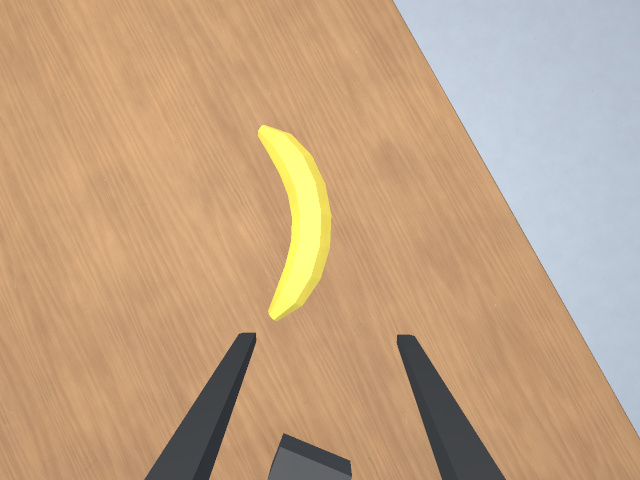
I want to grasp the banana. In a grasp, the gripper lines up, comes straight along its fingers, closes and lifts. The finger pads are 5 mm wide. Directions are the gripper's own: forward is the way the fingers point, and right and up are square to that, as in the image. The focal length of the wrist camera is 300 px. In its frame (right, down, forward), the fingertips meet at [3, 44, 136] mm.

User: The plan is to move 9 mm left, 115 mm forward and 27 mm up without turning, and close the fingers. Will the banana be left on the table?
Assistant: No

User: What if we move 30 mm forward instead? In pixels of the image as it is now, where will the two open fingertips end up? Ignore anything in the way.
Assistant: [268, 304] and [384, 305]

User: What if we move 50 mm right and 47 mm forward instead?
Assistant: [356, 291] and [463, 292]

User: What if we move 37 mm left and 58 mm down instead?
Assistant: [191, 432] and [315, 435]
